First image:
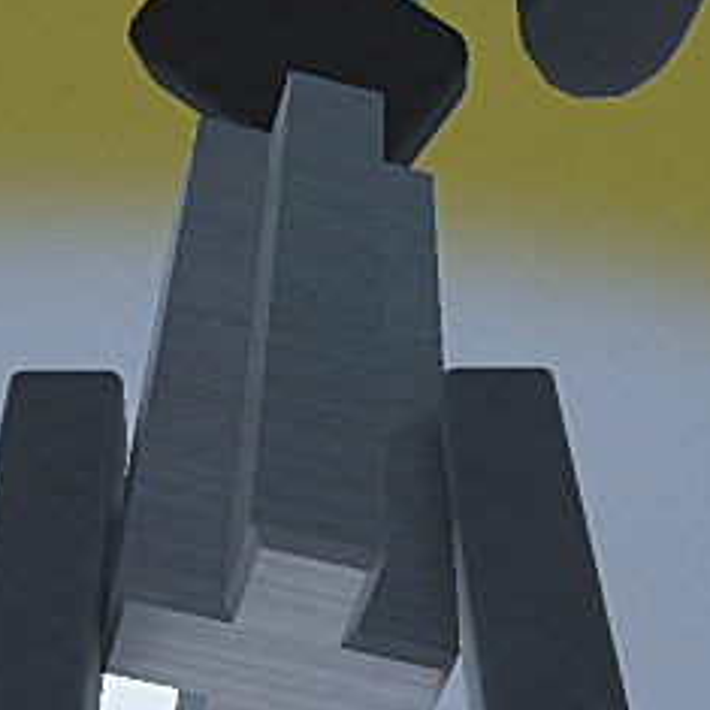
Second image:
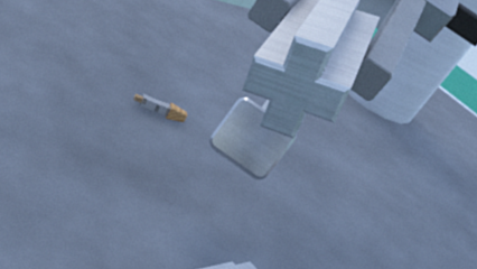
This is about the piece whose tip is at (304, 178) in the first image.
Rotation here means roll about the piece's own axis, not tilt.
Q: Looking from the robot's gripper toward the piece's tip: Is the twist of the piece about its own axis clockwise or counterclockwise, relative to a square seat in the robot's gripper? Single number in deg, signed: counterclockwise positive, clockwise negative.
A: -15
